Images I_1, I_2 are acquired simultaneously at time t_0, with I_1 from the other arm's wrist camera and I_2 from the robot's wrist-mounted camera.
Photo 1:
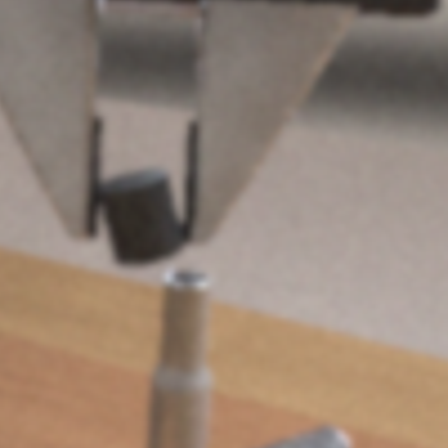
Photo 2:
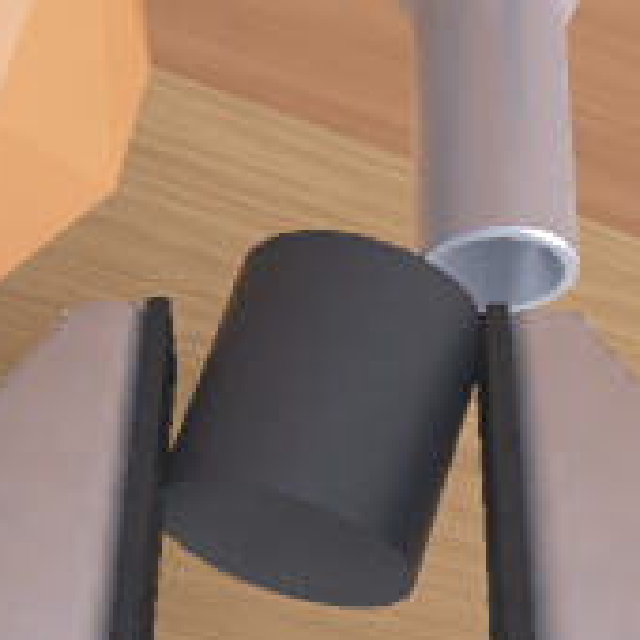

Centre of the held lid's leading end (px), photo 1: (149, 254)
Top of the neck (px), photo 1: (188, 277)
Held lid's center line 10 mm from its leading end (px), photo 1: (138, 209)
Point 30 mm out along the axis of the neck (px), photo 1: (197, 135)
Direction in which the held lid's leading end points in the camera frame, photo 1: [0.22, 0.91, 0.35]
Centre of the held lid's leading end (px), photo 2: (365, 303)
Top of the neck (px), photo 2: (496, 274)
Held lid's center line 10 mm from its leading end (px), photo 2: (315, 448)
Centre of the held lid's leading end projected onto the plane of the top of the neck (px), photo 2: (365, 247)
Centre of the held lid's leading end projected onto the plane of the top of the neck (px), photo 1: (148, 271)
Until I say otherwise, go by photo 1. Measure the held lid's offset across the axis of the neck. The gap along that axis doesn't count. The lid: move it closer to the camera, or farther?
Closer
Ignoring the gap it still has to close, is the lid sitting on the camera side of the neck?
No
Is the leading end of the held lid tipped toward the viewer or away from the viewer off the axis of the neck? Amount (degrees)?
0°
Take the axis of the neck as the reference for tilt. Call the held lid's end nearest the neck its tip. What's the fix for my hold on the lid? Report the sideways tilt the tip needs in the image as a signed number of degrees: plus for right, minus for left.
-16°
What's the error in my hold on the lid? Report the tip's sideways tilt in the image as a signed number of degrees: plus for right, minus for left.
16°
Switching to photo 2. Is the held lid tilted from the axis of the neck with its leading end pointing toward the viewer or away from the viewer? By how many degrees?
1° away
